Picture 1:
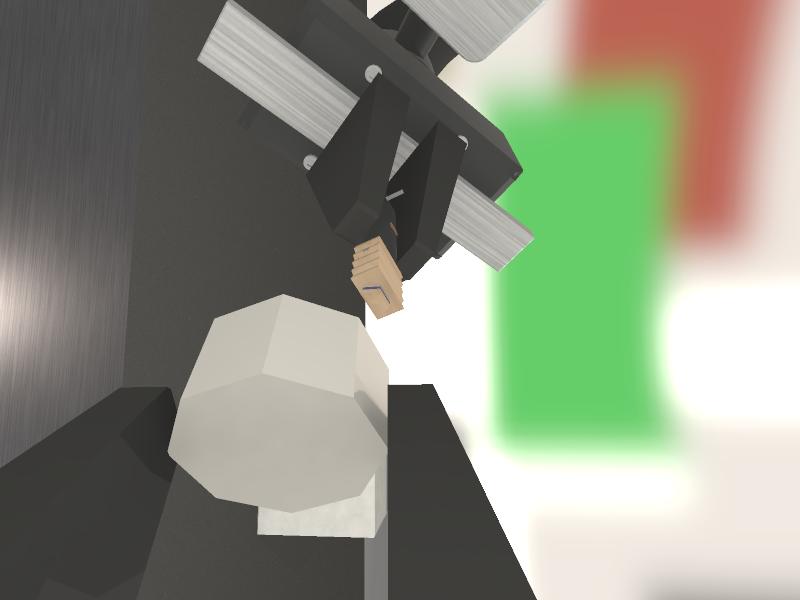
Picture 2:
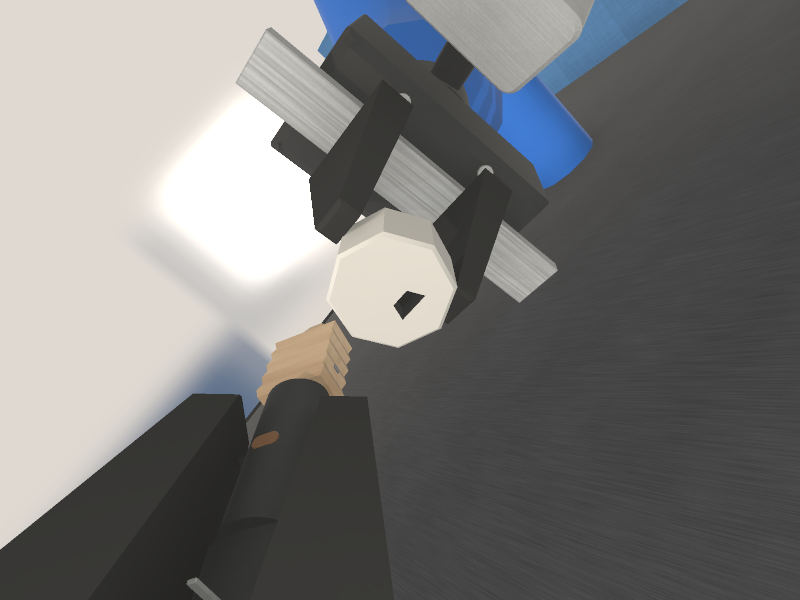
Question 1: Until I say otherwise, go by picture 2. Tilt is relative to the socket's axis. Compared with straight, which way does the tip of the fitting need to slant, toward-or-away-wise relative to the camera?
Away from the camera

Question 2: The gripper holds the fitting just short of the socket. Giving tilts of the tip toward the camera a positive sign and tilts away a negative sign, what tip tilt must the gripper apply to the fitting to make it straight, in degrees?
-2°

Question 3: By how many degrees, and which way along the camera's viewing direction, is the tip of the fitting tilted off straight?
2° toward the camera

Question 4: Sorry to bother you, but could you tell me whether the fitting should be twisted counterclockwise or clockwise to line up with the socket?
Counterclockwise

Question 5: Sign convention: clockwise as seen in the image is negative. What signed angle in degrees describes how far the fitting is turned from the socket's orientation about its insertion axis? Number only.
-27

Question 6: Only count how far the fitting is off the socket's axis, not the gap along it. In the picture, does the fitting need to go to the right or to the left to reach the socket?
It needs to go to the right.

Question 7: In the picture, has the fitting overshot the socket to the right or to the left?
It has overshot to the left.

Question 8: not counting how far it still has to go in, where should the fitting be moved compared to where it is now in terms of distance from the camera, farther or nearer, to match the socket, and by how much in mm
farther, 4.1 mm

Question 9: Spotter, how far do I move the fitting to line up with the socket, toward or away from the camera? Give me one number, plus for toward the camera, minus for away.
-4.1 mm

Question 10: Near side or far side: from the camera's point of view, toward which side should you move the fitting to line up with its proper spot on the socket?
Far side
